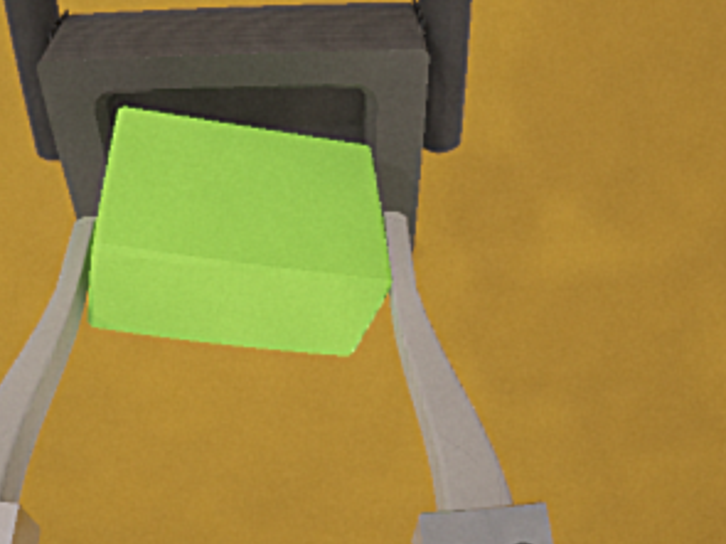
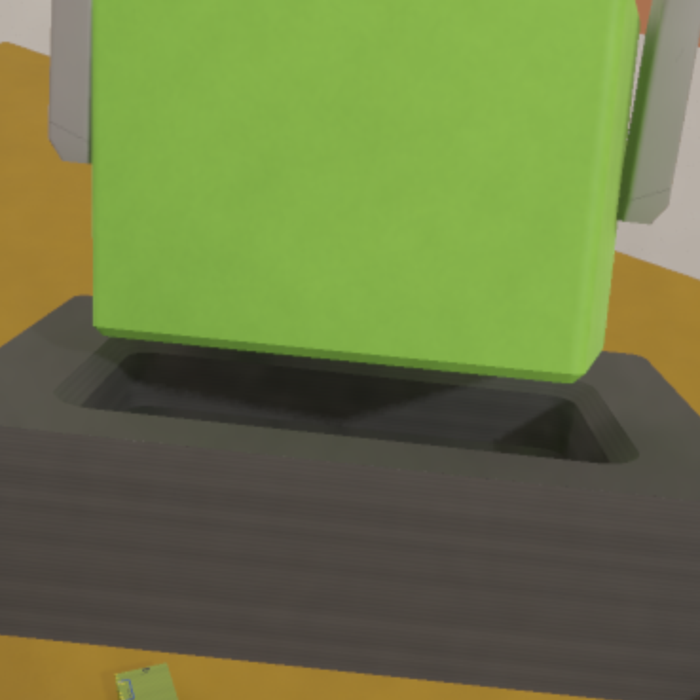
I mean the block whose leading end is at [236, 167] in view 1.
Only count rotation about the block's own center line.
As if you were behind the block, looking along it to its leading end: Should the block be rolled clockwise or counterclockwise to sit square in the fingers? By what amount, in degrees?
counterclockwise, 16.3°
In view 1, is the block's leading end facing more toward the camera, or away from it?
away
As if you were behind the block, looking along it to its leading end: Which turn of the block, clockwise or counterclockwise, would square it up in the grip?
counterclockwise
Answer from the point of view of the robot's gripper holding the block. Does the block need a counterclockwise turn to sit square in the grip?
yes
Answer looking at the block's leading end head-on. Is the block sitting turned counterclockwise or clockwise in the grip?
counterclockwise
